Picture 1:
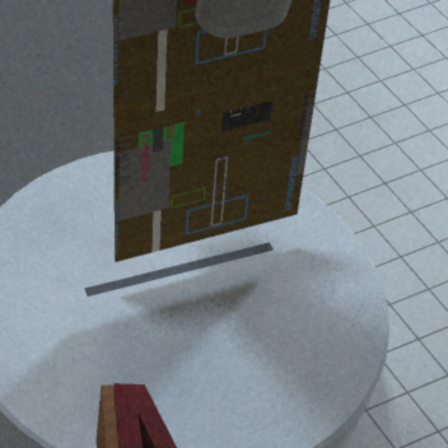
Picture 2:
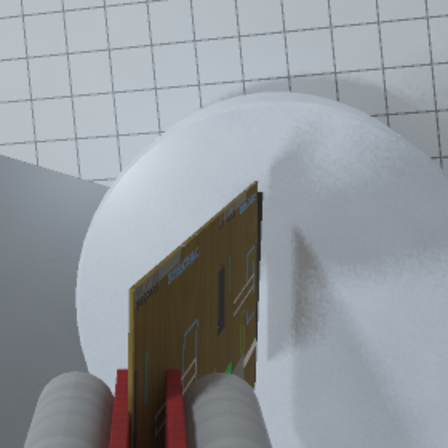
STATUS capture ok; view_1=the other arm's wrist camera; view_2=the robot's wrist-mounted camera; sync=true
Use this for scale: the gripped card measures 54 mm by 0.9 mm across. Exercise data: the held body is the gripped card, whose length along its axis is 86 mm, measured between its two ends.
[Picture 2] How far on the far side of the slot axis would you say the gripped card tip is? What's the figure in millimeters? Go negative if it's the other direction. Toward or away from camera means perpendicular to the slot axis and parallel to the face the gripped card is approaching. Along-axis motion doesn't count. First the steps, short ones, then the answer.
Picture 2: tip at [255, 283], slot at [253, 291]
Picture 1: tip at [207, 237], slot at [179, 269]
Let g be the gap along the axis, d the offset away from picture 2's camera, and s the offset to the right in picture 2
s ≈ 0.3 mm
In picture 2 it looks -2.0 mm out along the axis: 0.34 g + 0.94 d = -2.0
In picture 1 it looks 9.6 mm out along the axis: 0.64 g - 0.35 d - 0.68 s = 9.6
Solving: g = 11.8 mm, d = -6.4 mm
Answer: -6.4

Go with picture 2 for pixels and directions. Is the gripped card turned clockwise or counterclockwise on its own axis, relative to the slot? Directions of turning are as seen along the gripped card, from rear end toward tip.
counterclockwise

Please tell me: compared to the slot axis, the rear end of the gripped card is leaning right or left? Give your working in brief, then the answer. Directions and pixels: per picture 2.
Tip at [255, 283]
50 mm back along its center line: [200, 366]
If it were straight, that would be at [249, 375]
The difference has a component of 49.1 px left
At about 5.26 px/mm, that's 49.1 / 5.26 = 9.3 mm
Its rear end leans asin(9.3 / 50) = 11° that way, so its tip points right
Answer: left

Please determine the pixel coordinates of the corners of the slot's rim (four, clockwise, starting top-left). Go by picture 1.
[84, 288], [269, 242], [273, 250], [87, 296]

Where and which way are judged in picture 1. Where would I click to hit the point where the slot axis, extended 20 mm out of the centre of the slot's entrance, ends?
[187, 221]

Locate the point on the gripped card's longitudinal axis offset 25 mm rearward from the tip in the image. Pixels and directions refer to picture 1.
[212, 161]

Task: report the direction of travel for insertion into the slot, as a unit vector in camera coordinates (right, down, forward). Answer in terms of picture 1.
[0.04, 0.56, 0.83]

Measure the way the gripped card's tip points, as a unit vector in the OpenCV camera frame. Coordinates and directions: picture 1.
[0.08, 0.70, 0.71]

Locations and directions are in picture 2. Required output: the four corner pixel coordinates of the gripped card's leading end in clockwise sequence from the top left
[254, 186], [258, 186], [255, 379], [252, 379]

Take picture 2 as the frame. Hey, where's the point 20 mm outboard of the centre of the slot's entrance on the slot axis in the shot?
[251, 319]

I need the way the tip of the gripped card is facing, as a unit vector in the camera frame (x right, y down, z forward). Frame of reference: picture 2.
[0.35, -0.01, 0.93]

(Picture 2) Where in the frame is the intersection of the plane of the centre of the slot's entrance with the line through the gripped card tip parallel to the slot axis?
[256, 268]

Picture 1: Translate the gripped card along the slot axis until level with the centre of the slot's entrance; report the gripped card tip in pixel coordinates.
[201, 265]

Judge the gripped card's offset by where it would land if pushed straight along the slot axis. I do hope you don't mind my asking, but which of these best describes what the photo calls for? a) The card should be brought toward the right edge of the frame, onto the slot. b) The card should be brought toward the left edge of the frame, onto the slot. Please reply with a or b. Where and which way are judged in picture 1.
b

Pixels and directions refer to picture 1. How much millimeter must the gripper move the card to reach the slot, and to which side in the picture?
5.8 mm to the left
